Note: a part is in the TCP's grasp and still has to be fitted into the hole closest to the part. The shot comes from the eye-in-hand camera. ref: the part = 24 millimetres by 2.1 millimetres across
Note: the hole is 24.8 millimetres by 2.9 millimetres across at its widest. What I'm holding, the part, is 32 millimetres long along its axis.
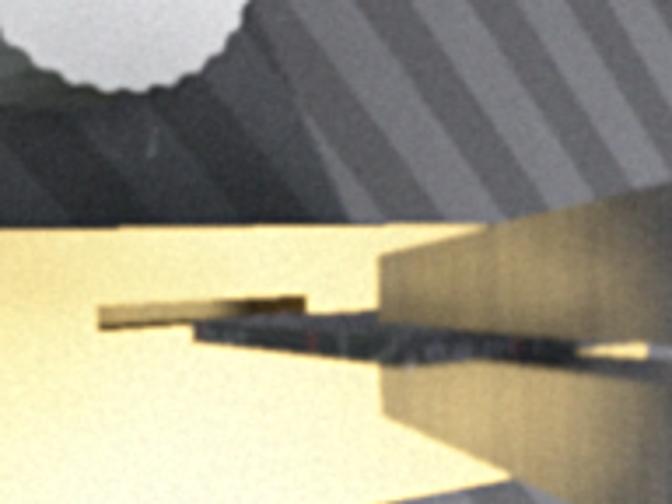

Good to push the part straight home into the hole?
Yes. It's lined up and straight, so slide it straight in.
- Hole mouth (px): [208, 312]
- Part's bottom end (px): [309, 323]
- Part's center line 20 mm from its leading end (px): [439, 333]
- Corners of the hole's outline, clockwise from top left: [95, 304], [307, 293], [307, 318], [96, 333]
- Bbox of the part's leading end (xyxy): [189, 305, 413, 344]
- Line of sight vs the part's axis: 31.1°
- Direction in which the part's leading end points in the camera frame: [-0.62, 0.03, 0.79]
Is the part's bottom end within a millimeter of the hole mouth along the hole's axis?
No
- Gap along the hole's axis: 0.0214 m
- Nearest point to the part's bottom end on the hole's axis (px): [311, 320]
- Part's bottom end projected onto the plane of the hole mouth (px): [206, 314]
